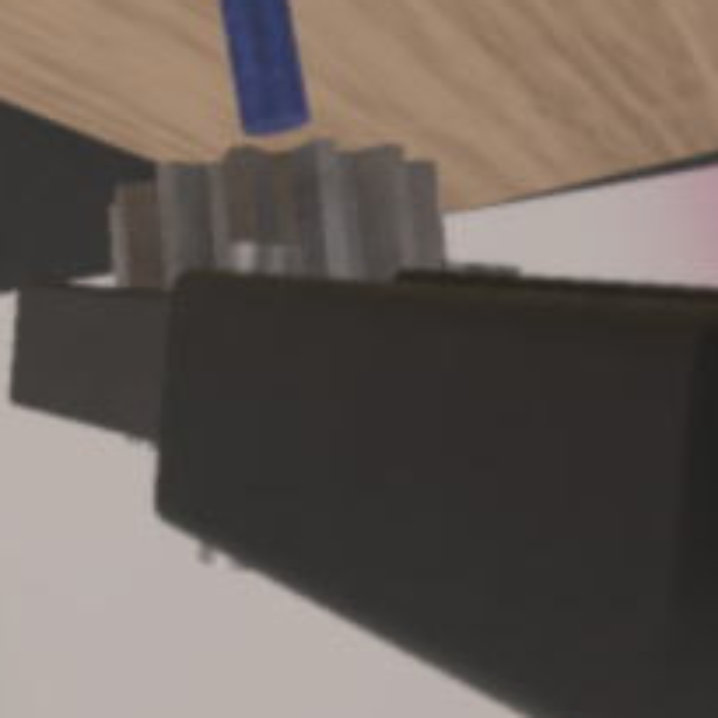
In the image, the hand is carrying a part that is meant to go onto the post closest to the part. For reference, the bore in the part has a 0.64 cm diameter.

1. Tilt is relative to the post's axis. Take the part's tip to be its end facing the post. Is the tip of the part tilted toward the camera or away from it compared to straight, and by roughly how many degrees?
Away from the camera, 4°
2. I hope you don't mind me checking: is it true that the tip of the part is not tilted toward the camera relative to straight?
Yes
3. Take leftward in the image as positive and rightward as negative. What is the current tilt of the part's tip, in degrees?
-4°
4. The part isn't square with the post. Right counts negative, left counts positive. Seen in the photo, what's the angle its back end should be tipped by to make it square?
-4°
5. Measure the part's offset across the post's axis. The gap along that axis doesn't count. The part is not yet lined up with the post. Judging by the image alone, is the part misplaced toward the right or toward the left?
Toward the left
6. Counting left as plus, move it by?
-1.5 mm
